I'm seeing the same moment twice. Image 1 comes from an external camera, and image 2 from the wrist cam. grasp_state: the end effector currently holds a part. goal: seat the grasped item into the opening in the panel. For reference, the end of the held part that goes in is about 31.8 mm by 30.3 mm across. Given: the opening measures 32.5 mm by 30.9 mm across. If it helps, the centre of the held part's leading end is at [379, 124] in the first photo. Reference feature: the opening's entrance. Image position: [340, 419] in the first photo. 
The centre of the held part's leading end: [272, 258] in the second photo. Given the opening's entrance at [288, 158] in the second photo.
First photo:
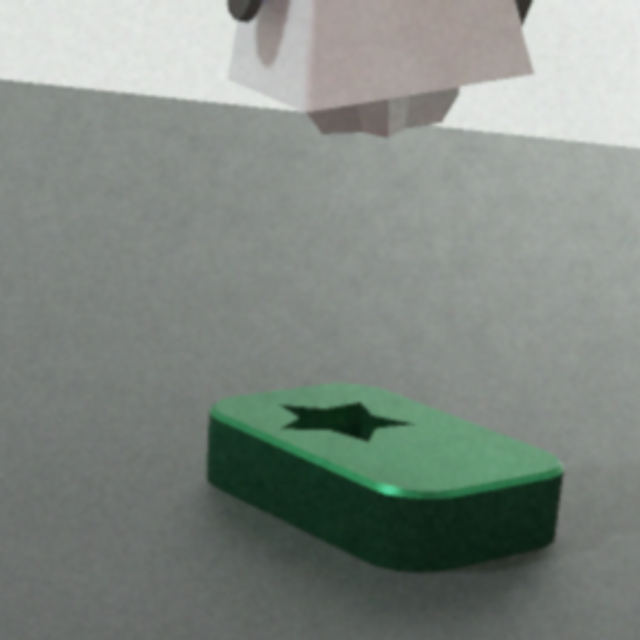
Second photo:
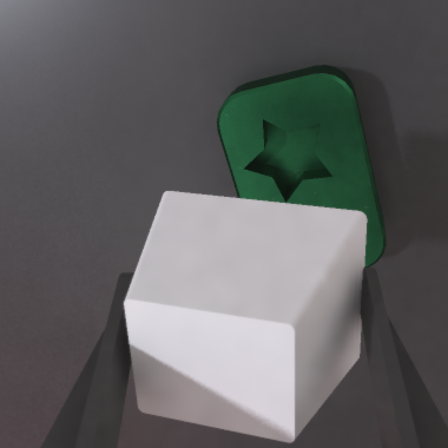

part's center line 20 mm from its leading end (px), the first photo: [374, 21]
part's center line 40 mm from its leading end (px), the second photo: [219, 355]
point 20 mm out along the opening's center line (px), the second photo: [283, 178]
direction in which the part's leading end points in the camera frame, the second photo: [0.26, -0.39, 0.88]
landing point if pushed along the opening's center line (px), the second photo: [292, 174]
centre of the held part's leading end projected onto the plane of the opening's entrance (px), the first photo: [356, 427]
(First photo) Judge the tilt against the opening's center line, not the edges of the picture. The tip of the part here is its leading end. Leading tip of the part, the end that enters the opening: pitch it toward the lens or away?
Toward the lens
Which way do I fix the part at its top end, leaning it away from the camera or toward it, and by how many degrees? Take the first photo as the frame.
Away from the camera, 6°
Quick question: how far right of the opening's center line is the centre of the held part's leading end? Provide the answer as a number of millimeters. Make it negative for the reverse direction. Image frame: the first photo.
3.6
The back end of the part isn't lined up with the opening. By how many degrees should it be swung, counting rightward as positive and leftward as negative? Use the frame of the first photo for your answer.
+8°
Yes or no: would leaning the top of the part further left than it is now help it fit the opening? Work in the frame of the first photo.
no
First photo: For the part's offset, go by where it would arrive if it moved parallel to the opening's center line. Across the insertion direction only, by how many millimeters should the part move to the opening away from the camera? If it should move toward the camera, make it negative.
+4.8 mm
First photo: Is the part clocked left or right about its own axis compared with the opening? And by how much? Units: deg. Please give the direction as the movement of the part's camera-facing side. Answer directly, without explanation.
left, 15 degrees
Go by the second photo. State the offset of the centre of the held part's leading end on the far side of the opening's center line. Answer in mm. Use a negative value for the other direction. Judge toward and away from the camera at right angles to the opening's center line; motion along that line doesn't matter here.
5.5
